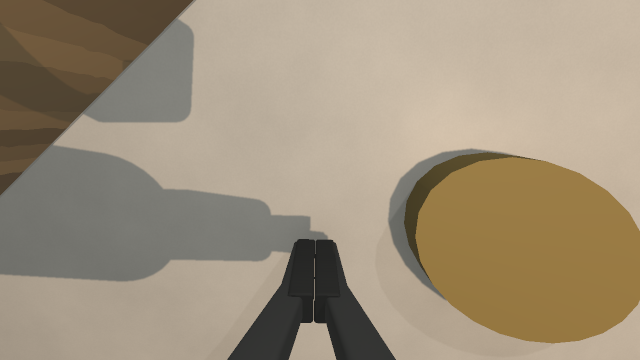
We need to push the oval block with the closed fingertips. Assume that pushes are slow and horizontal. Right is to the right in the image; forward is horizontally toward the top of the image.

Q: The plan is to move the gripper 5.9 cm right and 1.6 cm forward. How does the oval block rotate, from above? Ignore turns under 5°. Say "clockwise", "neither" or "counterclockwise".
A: clockwise

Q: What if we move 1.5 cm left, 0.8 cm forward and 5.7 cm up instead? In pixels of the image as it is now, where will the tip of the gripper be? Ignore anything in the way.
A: [250, 352]

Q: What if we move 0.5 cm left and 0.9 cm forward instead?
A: [305, 232]

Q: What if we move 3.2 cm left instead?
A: [250, 250]

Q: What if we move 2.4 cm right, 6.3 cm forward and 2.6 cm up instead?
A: [389, 116]
